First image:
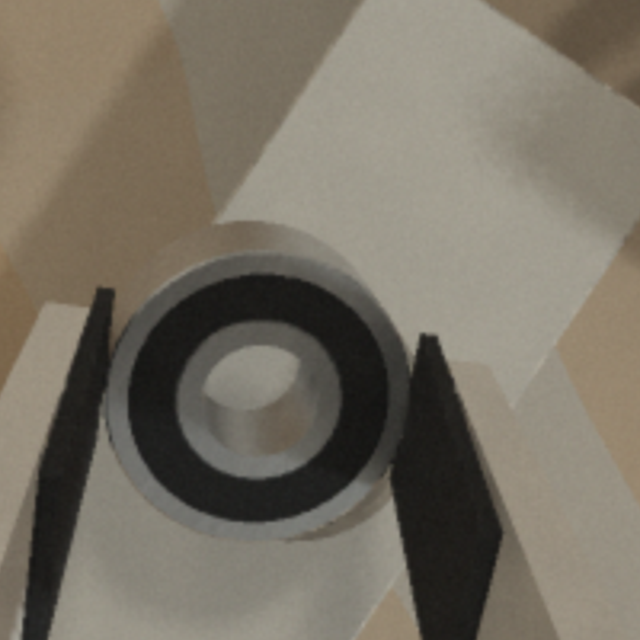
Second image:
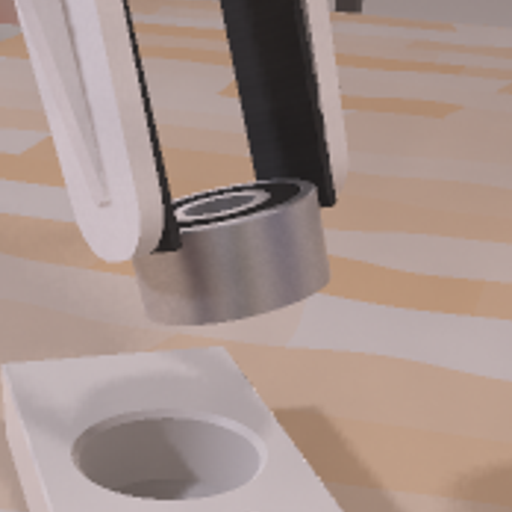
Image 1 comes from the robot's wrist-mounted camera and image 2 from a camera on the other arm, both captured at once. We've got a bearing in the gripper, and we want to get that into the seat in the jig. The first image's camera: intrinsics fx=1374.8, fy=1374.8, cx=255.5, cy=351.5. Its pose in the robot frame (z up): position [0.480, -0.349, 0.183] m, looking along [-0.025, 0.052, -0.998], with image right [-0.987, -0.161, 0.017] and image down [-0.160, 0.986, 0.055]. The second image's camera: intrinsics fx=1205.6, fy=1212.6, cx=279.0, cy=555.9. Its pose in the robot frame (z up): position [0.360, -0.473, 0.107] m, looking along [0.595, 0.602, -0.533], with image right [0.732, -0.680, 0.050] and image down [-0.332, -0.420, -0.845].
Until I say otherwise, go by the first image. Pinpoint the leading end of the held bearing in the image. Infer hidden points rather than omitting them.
(246,359)
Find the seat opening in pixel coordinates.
(295,412)
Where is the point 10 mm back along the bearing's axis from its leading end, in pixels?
(256,390)
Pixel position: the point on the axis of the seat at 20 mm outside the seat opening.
(303,430)
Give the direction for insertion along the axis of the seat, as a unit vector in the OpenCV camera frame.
[-0.02, -0.06, 1.00]
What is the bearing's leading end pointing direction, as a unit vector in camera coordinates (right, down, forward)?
[-0.10, -0.29, 0.95]
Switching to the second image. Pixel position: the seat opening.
(170,451)
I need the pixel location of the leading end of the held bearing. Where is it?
(237,293)
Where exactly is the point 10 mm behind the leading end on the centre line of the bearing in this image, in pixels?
(223,227)
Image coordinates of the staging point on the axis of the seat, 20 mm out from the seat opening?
(170,336)
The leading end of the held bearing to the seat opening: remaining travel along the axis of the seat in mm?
27.5 mm
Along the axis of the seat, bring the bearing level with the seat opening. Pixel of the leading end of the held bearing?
(232,454)
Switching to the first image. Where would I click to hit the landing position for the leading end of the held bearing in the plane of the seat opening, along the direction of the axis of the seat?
(244,345)
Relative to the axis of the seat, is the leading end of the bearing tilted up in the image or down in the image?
up
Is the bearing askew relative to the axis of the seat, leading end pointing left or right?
left
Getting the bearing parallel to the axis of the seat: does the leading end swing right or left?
right
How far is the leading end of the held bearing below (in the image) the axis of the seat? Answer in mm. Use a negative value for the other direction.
-8.2
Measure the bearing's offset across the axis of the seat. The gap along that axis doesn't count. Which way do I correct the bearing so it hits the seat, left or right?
right
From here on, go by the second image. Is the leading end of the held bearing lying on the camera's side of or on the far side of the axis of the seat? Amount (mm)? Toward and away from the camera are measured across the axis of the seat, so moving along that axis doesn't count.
camera's side, 0.5 mm
